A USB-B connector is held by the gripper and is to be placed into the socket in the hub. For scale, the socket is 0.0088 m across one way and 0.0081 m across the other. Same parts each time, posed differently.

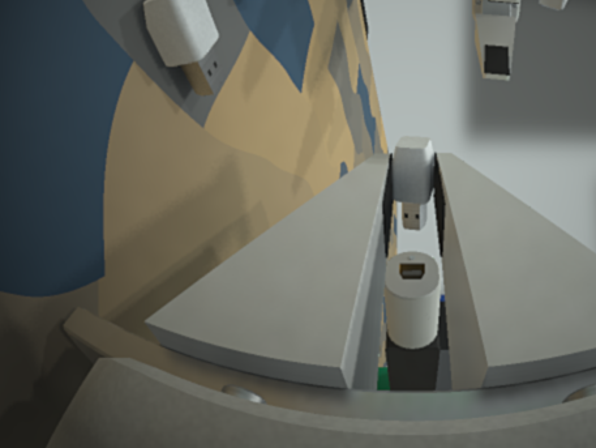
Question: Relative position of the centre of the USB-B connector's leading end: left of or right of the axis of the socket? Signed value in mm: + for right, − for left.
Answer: 0.7
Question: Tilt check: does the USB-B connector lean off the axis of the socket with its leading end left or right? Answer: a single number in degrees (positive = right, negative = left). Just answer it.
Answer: 0
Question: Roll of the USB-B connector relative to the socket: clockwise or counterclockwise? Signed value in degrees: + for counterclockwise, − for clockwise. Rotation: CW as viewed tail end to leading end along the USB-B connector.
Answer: -11
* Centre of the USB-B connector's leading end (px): [413, 224]
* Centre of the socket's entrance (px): [412, 271]

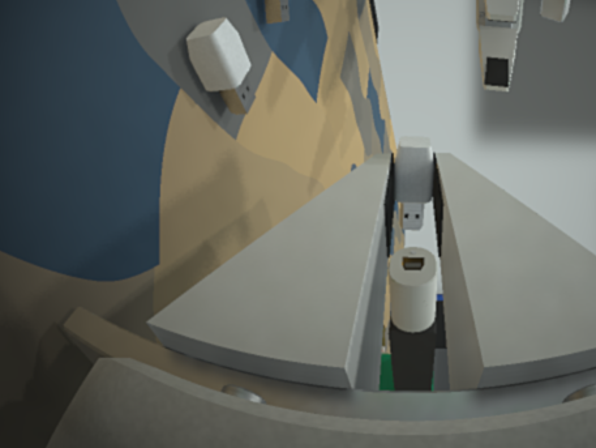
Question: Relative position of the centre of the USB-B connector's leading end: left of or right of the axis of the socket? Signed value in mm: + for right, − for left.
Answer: -0.5
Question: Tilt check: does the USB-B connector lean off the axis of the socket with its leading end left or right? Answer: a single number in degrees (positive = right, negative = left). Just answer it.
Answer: -3
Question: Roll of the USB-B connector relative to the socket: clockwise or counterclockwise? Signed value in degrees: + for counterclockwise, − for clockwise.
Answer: 2
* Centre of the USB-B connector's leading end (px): [411, 224]
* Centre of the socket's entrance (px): [413, 263]

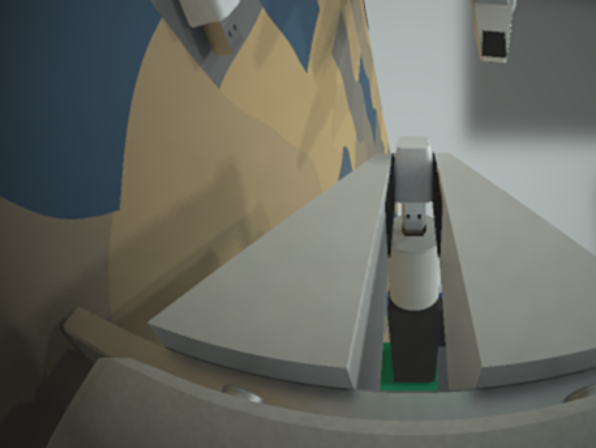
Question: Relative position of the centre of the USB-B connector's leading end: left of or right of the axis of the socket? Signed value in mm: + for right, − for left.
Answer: 0.0
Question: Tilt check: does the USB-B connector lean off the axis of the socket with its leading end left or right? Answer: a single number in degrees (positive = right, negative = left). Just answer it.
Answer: 0
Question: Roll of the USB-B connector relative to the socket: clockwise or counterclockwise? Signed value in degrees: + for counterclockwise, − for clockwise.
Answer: 0
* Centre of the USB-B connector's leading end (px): [413, 224]
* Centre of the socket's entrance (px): [413, 229]

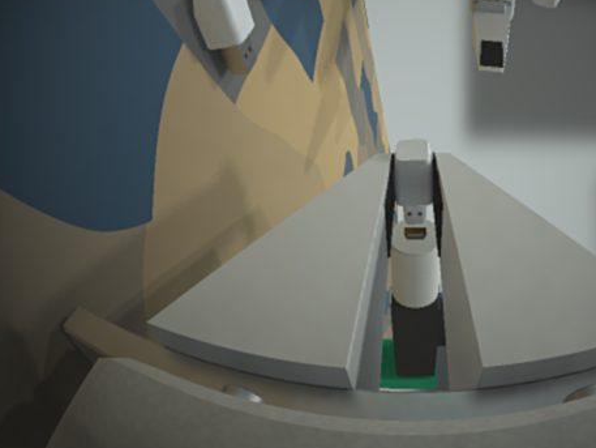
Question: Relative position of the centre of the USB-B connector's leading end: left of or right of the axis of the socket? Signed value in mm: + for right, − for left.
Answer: -0.1
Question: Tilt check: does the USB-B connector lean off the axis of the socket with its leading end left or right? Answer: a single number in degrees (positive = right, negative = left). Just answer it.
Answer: 1
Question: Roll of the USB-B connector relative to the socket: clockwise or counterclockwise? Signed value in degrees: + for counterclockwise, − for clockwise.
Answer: 0
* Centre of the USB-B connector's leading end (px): [415, 216]
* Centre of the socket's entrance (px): [415, 233]

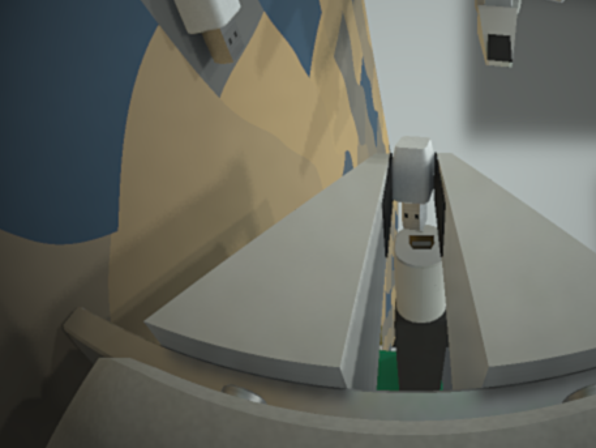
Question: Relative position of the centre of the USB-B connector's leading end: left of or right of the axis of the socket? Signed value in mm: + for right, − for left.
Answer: -2.7
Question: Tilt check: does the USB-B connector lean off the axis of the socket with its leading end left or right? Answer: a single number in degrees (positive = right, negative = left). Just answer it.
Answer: 0
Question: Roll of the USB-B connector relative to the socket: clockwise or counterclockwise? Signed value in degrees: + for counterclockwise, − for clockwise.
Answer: -12
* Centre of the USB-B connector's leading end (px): [413, 224]
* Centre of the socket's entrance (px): [421, 242]

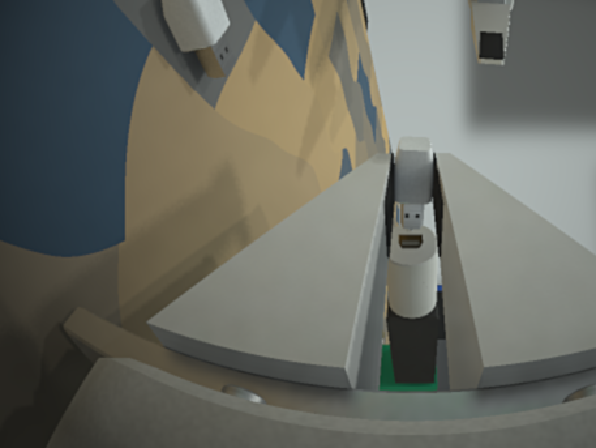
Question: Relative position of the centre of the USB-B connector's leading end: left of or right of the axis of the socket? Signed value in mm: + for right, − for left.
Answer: 0.6
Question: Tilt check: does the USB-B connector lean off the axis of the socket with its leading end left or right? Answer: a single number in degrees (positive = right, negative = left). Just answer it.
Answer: -3
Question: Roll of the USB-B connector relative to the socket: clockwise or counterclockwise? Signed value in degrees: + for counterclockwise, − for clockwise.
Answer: 0
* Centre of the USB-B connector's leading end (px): [411, 222]
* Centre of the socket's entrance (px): [410, 241]

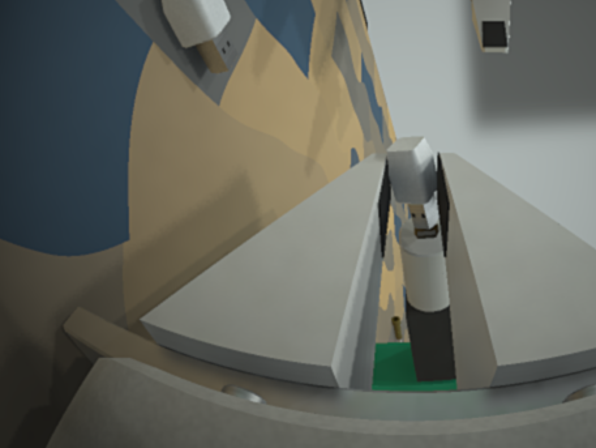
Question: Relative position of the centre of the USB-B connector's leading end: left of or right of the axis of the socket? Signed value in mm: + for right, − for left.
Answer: 0.0
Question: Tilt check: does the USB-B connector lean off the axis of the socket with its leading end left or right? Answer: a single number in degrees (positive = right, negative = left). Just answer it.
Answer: 8
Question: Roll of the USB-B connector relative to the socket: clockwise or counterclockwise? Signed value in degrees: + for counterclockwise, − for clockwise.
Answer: -23
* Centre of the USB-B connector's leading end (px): [425, 222]
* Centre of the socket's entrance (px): [426, 231]
